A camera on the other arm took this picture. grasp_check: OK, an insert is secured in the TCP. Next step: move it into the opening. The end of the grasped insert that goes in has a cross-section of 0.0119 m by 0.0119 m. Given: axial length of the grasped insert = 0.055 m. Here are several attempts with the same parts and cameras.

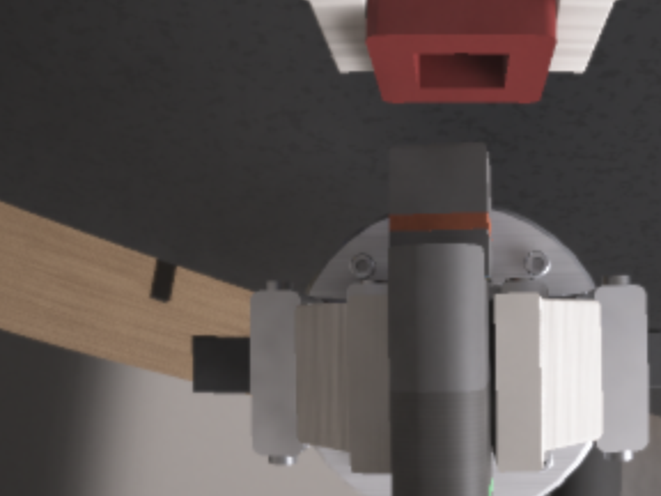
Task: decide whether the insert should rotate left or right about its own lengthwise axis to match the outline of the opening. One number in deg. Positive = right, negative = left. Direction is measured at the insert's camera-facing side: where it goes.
4
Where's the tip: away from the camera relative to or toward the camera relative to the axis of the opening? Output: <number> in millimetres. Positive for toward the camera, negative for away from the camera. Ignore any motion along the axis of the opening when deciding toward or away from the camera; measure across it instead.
1
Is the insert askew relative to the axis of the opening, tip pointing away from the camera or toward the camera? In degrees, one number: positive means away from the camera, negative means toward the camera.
-2
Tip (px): (442, 155)
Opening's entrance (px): (461, 72)

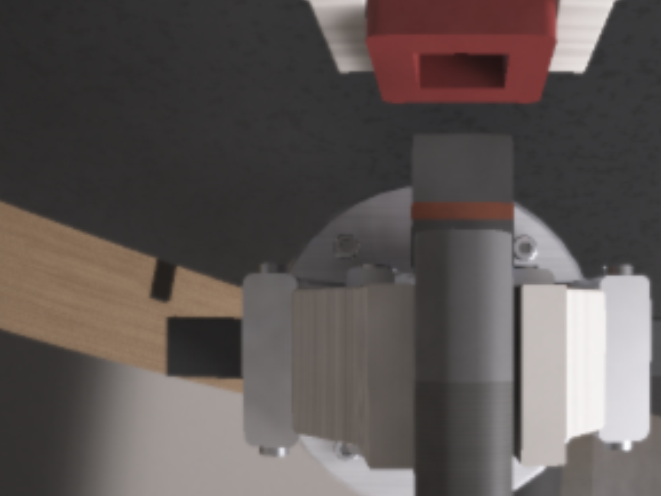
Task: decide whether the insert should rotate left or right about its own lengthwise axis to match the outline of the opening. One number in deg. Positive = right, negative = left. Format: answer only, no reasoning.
-1
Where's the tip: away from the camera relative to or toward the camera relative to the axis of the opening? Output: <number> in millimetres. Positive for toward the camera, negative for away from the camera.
3
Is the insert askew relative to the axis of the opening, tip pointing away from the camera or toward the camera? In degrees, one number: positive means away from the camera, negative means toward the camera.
0
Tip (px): (461, 146)
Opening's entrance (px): (461, 72)
